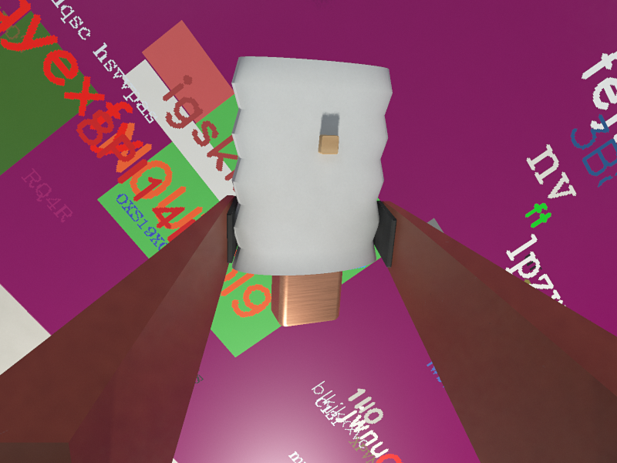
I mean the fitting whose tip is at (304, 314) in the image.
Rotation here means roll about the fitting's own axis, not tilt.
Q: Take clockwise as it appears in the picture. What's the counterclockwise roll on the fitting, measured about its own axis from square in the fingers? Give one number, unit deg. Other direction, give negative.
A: 17
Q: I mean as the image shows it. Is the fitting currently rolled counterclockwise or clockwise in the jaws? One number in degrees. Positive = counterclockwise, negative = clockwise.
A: 17
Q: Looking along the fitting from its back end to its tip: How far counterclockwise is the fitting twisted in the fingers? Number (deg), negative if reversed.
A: 17
